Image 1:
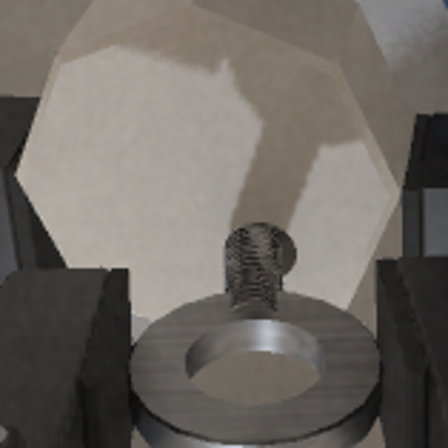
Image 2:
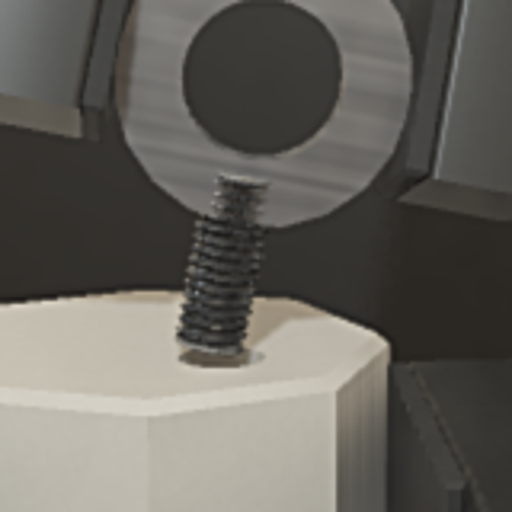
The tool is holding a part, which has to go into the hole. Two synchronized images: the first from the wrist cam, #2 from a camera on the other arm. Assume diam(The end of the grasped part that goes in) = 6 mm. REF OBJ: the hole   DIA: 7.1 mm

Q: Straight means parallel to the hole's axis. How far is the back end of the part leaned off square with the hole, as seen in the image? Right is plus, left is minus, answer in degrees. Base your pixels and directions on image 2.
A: 12°
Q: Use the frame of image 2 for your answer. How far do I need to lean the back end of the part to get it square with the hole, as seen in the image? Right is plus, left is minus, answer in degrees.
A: -12°
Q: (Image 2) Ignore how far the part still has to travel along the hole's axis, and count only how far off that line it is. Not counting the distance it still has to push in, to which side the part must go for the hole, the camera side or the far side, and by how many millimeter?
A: To the camera side, 1 mm.
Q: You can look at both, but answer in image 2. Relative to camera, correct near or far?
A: Near
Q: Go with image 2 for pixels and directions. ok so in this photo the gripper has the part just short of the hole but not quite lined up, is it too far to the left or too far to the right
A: too far to the left
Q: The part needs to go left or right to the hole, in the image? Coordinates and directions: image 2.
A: Right
